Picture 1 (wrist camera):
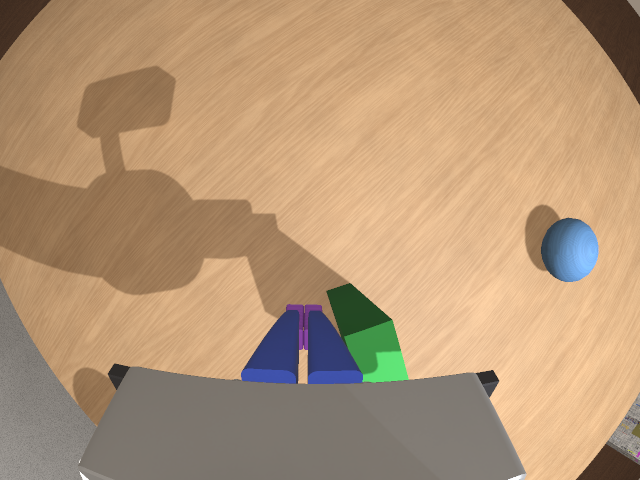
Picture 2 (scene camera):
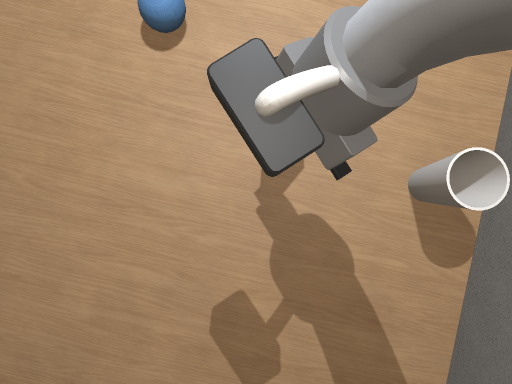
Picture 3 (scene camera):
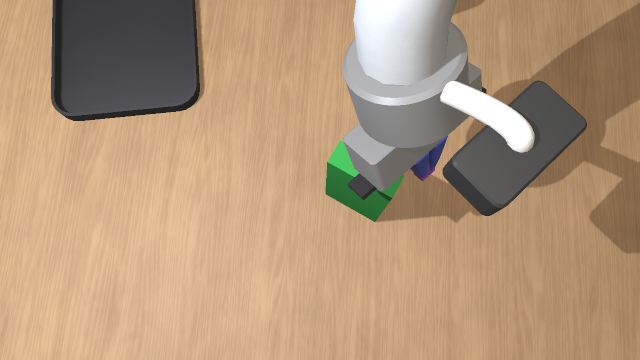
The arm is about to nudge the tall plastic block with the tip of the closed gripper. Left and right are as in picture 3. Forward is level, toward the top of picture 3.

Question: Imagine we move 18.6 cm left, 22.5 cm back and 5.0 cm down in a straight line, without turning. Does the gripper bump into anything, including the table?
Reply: Yes
